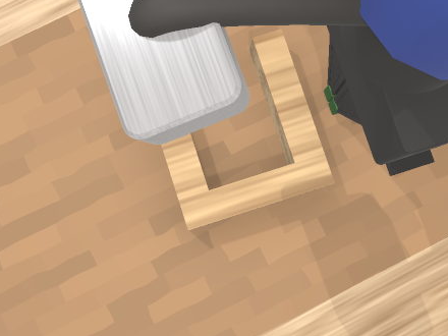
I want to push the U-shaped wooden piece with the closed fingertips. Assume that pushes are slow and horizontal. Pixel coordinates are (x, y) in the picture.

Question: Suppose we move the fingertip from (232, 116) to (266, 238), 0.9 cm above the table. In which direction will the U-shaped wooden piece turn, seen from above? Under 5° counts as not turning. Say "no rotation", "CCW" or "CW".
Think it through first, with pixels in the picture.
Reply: In the picture, it goes mostly down.
The center of mass is at (238, 144).
The push's line passes through the center of mass.
Pushing down, through the center of mass, slides it with almost no turn.
Answer: no rotation
